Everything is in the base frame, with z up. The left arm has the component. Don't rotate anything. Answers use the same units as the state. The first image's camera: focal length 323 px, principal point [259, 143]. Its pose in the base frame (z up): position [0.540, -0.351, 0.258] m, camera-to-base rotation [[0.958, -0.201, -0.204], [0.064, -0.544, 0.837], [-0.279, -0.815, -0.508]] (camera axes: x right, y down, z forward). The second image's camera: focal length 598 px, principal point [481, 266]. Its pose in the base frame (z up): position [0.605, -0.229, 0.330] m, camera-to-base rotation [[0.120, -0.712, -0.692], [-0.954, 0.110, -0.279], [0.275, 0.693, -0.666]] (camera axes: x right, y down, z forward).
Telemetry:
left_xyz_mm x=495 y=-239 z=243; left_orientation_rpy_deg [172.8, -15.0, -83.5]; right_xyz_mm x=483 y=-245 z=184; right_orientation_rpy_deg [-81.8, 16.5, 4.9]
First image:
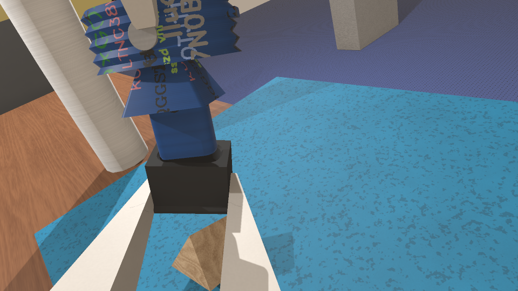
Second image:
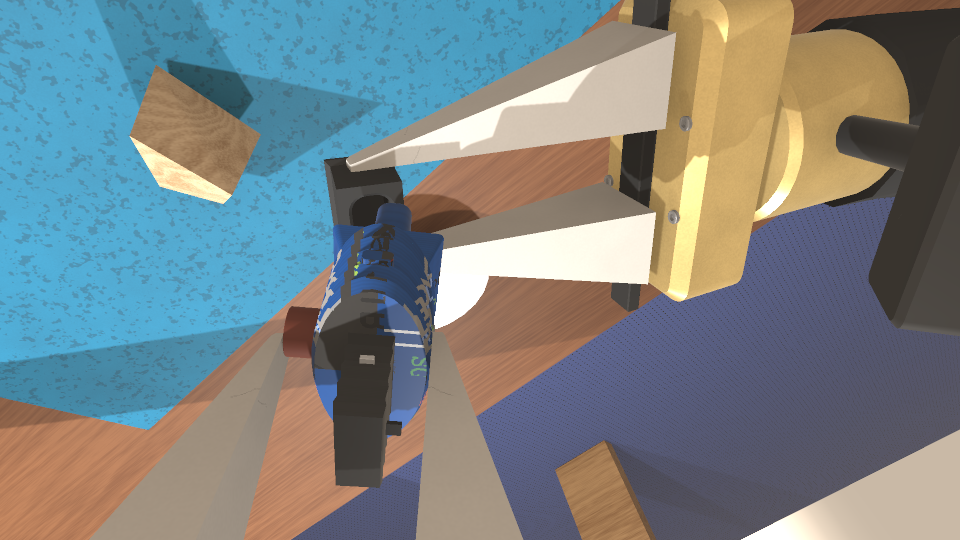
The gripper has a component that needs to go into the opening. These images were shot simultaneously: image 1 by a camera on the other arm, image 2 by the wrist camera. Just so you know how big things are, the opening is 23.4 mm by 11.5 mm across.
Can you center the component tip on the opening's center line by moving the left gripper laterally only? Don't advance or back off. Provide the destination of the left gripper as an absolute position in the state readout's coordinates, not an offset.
x=494 y=-234 z=243

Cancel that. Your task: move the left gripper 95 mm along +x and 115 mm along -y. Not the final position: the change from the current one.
x=95 y=-115 z=0
